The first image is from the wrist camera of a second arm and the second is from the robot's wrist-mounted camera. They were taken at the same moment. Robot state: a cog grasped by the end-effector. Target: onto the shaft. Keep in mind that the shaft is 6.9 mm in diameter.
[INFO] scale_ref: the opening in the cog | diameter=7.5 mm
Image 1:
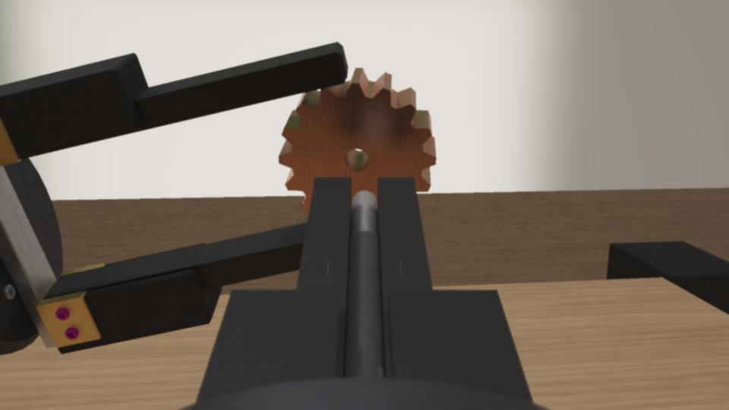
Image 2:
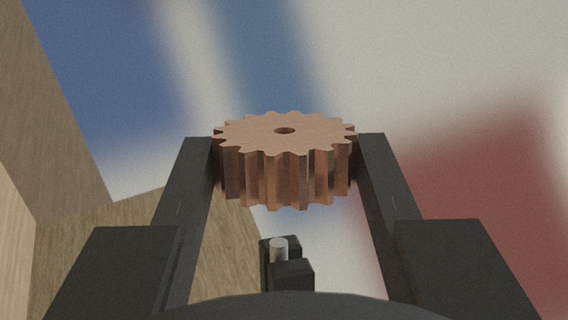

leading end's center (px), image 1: (356, 160)
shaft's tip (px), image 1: (364, 202)
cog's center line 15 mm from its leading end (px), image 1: (359, 143)
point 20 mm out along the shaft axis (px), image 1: (364, 175)
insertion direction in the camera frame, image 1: [0.00, 0.41, -0.91]
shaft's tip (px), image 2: (278, 242)
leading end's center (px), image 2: (285, 180)
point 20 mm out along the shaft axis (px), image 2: (277, 194)
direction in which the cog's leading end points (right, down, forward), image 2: [0.02, 0.93, 0.36]
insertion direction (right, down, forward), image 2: [0.02, 0.91, 0.41]
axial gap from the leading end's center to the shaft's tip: 2.62 cm
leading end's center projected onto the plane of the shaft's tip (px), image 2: (286, 244)
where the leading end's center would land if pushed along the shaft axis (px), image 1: (355, 193)
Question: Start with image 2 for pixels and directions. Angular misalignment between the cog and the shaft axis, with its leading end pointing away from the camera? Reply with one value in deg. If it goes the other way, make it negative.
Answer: -3
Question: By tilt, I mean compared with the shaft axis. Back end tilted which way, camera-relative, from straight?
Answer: Away from the camera.
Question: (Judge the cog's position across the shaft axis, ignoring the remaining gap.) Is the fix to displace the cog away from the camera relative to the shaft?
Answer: Yes
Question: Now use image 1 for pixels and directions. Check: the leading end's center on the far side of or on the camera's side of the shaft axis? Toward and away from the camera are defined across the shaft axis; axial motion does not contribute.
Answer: camera's side
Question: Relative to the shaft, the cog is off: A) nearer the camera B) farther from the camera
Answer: A
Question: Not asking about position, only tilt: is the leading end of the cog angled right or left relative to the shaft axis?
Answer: left
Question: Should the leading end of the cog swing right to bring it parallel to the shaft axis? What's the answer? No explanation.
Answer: yes
